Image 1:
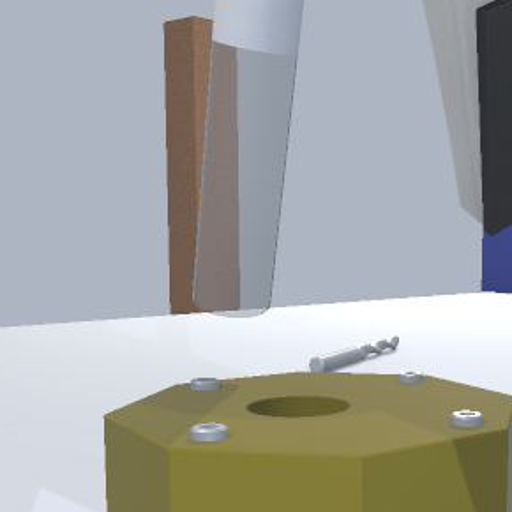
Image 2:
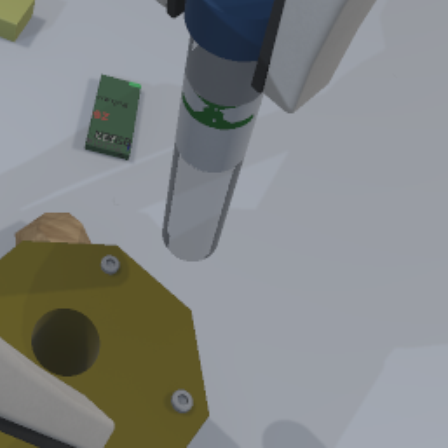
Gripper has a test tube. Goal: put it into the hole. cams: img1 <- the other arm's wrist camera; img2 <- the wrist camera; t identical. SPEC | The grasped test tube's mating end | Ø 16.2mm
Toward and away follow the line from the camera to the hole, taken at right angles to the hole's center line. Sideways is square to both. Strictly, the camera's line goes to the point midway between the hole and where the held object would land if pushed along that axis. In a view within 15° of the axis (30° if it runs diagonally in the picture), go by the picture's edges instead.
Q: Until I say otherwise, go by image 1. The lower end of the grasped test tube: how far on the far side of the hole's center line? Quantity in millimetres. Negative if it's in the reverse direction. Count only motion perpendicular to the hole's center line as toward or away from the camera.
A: 40.4
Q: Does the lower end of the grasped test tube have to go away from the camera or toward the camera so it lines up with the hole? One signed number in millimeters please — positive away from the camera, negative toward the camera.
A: -40.4
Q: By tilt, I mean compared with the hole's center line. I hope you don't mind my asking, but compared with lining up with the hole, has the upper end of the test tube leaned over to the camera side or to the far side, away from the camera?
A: Camera side
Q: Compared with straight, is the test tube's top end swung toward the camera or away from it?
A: The top end is swung toward the camera.
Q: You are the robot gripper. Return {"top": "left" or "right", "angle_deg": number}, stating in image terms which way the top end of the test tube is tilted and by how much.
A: {"top": "right", "angle_deg": 6}
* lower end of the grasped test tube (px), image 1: [231, 305]
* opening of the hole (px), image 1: [298, 406]
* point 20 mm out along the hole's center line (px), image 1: [298, 294]
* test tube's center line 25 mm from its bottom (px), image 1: [242, 193]
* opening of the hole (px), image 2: [65, 341]
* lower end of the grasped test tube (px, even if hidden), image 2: [190, 235]
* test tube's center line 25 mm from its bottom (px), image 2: [198, 197]
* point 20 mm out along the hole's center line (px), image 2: [79, 302]
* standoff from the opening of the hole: 14.3 mm
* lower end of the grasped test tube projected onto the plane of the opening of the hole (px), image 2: [176, 262]
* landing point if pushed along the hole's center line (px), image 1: [232, 370]
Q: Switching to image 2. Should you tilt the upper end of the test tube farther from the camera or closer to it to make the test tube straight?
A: farther
